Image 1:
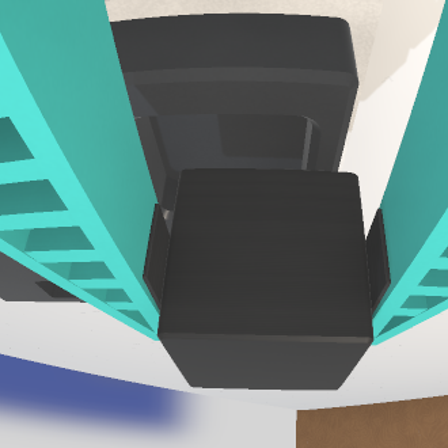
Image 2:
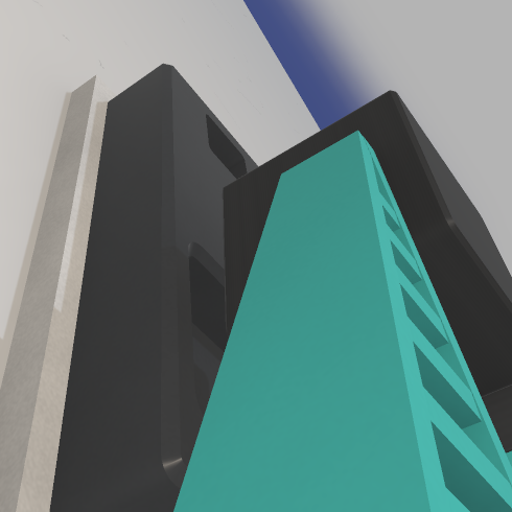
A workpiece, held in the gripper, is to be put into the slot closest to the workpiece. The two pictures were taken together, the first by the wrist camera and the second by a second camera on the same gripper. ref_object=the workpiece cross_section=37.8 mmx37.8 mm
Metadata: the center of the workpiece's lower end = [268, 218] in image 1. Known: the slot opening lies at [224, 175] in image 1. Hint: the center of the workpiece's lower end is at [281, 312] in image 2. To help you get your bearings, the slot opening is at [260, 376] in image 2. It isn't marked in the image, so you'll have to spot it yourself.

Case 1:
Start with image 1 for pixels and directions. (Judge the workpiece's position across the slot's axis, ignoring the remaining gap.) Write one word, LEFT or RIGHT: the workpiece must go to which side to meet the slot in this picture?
LEFT
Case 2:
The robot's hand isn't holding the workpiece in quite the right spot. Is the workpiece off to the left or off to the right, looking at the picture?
It's off to the right.
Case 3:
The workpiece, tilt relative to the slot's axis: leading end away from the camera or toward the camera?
away
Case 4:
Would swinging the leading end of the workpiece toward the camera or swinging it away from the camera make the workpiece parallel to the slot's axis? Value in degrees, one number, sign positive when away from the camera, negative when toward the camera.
-4
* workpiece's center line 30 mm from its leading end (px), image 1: [265, 334]
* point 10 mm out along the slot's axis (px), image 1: [221, 208]
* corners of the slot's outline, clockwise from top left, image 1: [127, 123], [313, 122], [299, 219], [161, 217]
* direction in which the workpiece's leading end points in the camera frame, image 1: [0.02, -0.93, 0.36]
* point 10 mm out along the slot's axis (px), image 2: [303, 353]
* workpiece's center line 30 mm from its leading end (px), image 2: [428, 239]
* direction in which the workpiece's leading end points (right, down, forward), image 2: [-0.80, 0.50, 0.33]
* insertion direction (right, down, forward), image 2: [-0.81, 0.53, 0.26]
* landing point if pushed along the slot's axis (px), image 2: [226, 342]
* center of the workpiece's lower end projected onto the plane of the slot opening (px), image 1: [269, 177]
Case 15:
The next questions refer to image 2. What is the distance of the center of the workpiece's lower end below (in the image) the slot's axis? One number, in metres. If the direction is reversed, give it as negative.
-0.0084
